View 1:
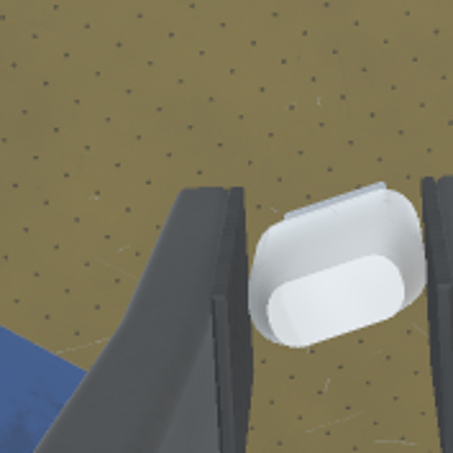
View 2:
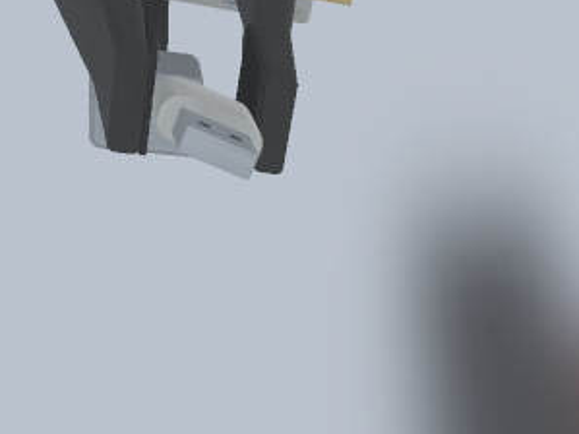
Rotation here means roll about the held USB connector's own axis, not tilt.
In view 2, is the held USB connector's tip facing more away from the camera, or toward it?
toward

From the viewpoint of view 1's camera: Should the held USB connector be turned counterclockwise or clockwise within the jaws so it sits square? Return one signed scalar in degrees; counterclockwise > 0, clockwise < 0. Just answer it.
-15
